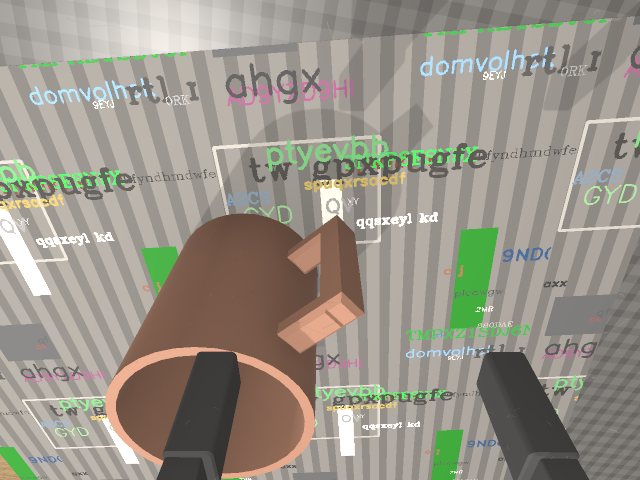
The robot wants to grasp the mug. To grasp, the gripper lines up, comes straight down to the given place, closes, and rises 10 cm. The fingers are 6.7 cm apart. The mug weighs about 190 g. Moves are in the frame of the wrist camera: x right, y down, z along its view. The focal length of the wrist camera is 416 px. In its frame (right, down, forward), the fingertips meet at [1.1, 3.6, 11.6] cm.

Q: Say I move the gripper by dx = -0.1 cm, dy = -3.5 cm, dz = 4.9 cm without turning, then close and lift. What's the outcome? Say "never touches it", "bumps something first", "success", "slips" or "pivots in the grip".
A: bumps something first

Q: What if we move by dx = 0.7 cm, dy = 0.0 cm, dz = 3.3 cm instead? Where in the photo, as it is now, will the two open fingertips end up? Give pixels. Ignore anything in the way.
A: [276, 340] and [464, 340]

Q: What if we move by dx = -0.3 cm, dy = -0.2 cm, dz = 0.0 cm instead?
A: [229, 361] and [469, 361]

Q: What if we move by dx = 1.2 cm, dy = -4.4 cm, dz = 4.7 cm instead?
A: [294, 219] and [465, 219]

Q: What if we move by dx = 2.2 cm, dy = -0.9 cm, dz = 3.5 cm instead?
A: [318, 312] and [502, 312]
